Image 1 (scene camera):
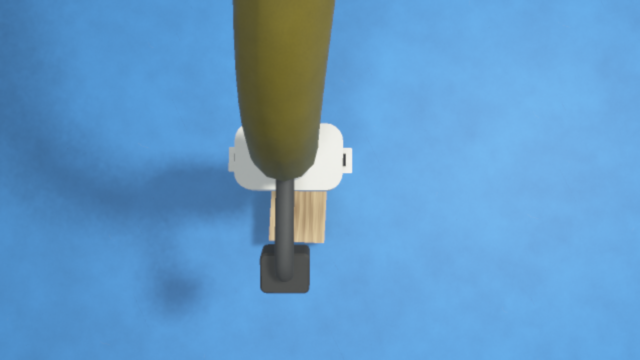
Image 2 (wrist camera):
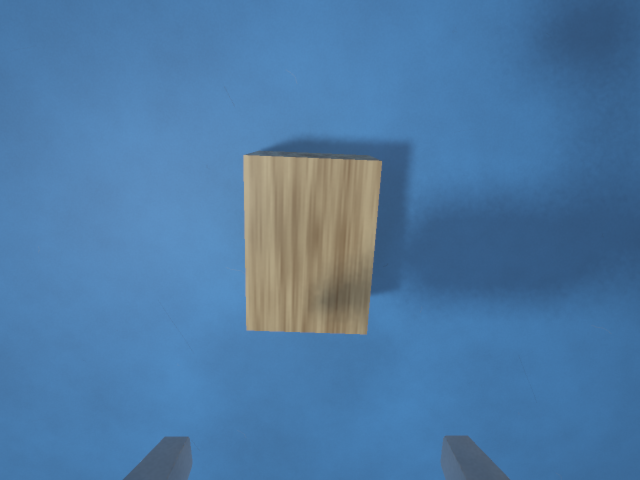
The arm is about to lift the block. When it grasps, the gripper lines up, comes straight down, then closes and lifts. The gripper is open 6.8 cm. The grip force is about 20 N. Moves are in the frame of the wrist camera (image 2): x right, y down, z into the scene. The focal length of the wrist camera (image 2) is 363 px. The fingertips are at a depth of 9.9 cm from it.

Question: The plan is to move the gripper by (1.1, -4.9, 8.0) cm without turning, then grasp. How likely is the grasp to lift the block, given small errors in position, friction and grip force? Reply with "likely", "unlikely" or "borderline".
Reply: unlikely

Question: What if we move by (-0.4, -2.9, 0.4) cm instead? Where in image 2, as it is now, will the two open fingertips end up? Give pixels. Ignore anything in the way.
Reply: (180, 337) and (421, 337)

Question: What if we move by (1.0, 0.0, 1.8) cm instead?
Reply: (242, 416) and (453, 416)

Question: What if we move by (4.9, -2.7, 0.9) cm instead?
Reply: (366, 342) and (596, 342)

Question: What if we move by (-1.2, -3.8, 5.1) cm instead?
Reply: (206, 286) and (371, 286)

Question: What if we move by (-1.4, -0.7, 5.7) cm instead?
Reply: (205, 356) and (363, 356)

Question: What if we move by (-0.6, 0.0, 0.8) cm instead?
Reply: (179, 433) and (411, 432)

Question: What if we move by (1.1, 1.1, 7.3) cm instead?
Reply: (270, 384) and (413, 384)
